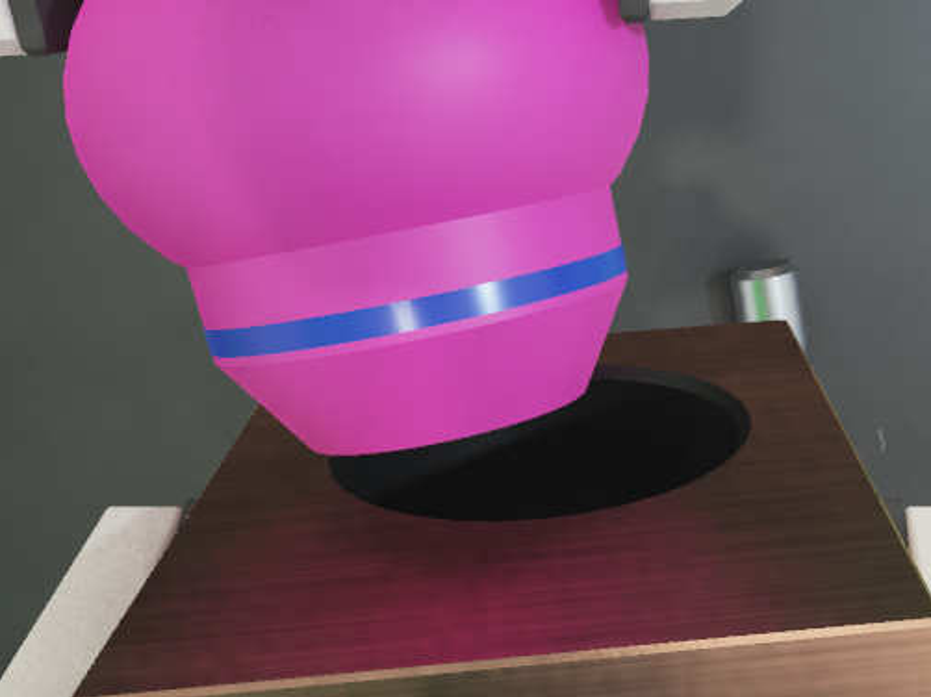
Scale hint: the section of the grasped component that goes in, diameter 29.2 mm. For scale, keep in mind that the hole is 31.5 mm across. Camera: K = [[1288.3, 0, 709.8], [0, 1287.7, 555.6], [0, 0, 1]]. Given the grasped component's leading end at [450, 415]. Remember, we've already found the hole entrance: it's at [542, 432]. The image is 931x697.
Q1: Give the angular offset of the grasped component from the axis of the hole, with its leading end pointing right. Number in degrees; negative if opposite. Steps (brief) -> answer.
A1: Leading end at [450, 415]
20 mm back along its center line: [380, 131]
If it were straight, that would be at [407, 129]
The difference has a component of 29.1 px left
At about 15.21 px/mm, that's 29.1 / 15.21 = 1.9 mm
Its tail end leans asin(1.9 / 20) = 5° that way, so its leading end points right
Answer: +5

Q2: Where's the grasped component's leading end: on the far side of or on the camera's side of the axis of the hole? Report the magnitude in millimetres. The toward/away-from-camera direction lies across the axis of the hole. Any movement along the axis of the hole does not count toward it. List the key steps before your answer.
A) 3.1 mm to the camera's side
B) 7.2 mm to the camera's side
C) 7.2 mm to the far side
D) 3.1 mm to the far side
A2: Leading end at [450, 415], hole at [542, 432]
Gap along the axis ≈ 4.8 mm
Pushed straight in, it lands at [459, 476]
Its miss has a component of 34.1 px towards the camera
Scale that way ≈ 4.73 px/mm
Offset = 34.1 / 4.73 = 7.2 mm
Answer: B

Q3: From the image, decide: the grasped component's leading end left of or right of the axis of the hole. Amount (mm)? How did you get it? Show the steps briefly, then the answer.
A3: Leading end at [450, 415], hole at [542, 432]
Gap along the axis ≈ 4.8 mm
Pushed straight in, it lands at [459, 476]
Its miss has a component of 87.9 px left
Scale that way ≈ 13.06 px/mm
Offset = 87.9 / 13.06 = 6.7 mm
Answer: Left, 6.7 mm

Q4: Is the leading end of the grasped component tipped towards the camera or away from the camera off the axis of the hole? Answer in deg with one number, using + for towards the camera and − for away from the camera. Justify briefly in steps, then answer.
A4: If it were straight, the grasped component would be seen about 71° from end-on
It's seen about 81° from end-on
Its tail end leans 81 - 71 = 10° away from the camera, so its leading end points towards the camera
Answer: +10
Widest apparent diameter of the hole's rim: 397 px
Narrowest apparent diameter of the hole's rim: 140 px
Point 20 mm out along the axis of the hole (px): [512, 177]
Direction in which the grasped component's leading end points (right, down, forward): [0.18, 0.94, 0.30]
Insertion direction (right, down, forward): [0.05, 0.89, 0.45]
